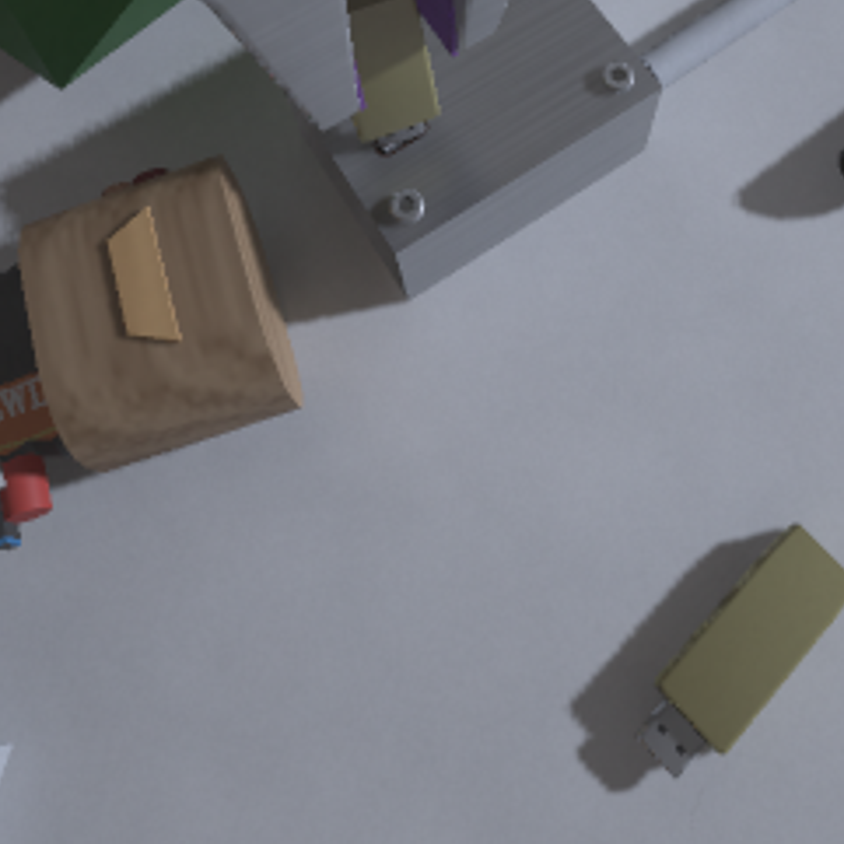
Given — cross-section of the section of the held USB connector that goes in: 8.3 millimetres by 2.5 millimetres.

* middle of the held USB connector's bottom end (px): [401, 135]
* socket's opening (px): [401, 136]
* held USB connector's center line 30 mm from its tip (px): [372, 31]
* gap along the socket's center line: 0 mm
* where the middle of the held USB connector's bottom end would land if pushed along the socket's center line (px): [401, 136]

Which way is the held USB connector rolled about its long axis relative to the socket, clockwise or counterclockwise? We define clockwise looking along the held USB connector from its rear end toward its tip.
clockwise

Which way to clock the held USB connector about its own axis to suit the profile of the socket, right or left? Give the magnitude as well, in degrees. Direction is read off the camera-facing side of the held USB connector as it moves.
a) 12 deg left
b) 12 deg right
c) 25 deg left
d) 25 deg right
b

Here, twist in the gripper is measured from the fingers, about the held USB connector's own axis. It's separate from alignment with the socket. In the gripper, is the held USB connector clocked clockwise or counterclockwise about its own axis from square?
clockwise

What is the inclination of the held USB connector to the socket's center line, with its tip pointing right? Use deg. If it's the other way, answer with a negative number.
2

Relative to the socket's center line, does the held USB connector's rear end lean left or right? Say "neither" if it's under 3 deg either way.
neither

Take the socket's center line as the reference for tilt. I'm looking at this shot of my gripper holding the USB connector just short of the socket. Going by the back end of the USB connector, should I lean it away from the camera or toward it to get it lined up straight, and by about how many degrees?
Toward the camera, 6°

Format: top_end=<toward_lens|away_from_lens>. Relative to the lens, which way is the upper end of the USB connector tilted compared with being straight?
top_end=away_from_lens
